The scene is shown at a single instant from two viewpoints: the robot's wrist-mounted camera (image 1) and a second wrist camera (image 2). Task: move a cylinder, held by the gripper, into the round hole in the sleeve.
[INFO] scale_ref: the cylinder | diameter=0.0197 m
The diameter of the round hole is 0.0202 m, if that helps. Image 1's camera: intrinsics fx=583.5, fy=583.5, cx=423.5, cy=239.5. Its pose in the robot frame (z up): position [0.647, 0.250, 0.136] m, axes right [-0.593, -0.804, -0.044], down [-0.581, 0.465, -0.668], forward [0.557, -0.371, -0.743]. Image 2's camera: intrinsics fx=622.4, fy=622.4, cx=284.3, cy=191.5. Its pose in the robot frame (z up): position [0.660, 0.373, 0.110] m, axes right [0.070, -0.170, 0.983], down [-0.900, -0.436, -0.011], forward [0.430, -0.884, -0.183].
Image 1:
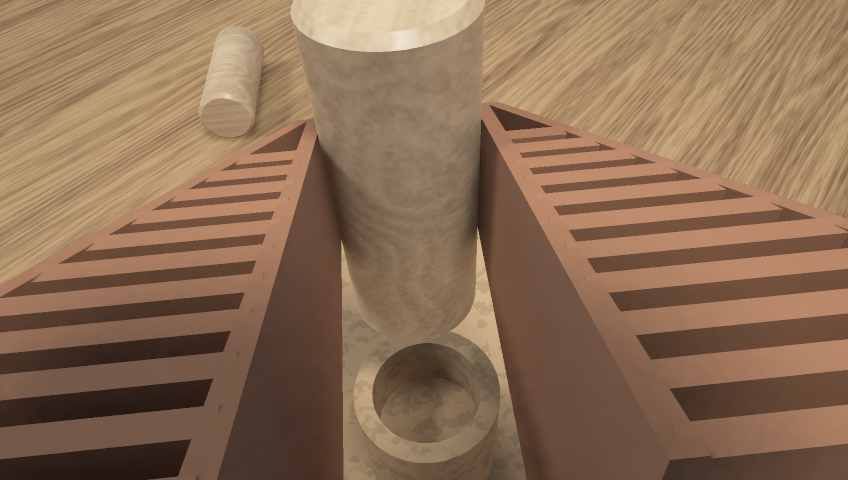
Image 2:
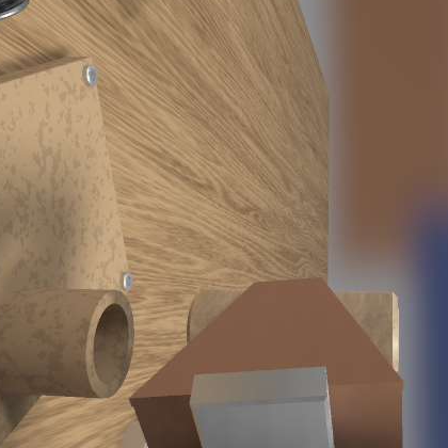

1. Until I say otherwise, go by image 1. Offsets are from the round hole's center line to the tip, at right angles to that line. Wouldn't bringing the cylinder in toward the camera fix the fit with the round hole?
Yes
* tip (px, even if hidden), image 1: [415, 293]
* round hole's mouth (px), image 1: [426, 389]
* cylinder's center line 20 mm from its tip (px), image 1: [407, 208]
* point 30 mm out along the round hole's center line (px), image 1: [418, 292]
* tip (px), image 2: [197, 326]
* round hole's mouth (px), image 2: [112, 343]
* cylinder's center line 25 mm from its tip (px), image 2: [292, 329]
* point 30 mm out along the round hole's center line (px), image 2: [224, 347]
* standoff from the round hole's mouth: 21.5 mm
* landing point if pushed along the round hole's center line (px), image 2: [120, 324]
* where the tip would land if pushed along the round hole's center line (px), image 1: [421, 360]
